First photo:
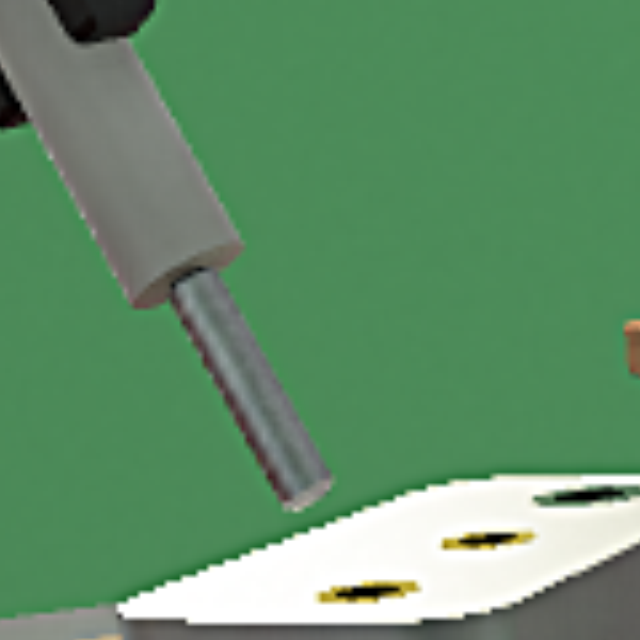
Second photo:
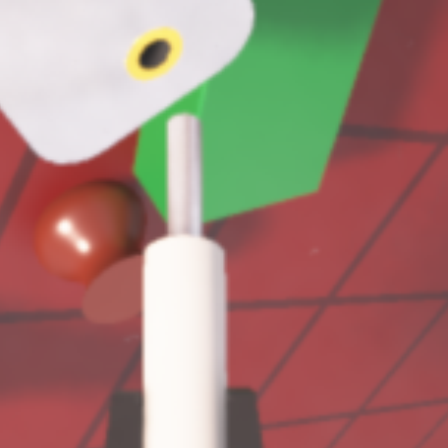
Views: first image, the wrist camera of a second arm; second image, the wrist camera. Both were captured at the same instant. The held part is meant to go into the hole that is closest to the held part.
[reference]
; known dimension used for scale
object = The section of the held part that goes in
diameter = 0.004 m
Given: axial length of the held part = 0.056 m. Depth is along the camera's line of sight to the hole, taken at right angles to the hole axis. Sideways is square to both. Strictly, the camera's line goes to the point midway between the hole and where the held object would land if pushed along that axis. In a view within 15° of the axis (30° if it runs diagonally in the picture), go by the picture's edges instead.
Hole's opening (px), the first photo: (367,592)
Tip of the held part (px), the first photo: (312,500)
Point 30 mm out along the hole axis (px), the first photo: (328,162)
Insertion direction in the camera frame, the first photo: [0.09, 0.99, -0.05]
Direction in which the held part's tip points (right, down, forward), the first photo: [0.50, 0.82, -0.27]
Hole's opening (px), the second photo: (154,54)
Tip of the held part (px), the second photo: (184,120)
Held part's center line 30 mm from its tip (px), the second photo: (185,353)
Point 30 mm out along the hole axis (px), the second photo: (281,235)
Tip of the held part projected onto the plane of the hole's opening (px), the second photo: (157,81)
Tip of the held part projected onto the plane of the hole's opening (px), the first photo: (321,605)

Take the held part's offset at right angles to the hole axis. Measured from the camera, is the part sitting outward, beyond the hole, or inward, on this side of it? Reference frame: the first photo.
Inward

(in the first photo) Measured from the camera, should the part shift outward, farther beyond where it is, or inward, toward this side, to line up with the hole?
Outward

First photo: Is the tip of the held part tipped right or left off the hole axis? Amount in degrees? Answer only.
Right, 24°

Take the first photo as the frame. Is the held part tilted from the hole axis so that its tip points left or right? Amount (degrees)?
Right, 24°

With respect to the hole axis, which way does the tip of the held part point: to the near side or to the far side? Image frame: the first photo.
Near side

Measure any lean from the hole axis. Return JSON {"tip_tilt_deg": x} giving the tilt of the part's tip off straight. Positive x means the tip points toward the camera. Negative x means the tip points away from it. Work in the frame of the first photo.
{"tip_tilt_deg": 16}

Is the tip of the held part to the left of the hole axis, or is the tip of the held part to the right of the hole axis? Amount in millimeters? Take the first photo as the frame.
Left, 3.2 mm

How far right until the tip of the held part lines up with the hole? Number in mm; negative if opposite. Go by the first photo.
3.2
